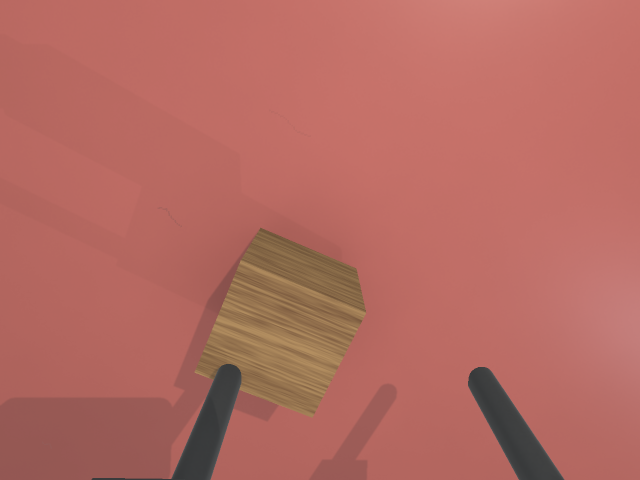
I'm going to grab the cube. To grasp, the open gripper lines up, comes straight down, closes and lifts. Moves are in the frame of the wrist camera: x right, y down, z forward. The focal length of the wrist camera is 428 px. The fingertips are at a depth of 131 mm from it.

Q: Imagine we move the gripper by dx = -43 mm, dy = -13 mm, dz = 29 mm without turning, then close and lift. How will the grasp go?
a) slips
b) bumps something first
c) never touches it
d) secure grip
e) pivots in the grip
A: b

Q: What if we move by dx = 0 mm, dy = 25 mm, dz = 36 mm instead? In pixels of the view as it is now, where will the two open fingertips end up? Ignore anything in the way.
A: (260, 410) and (436, 412)
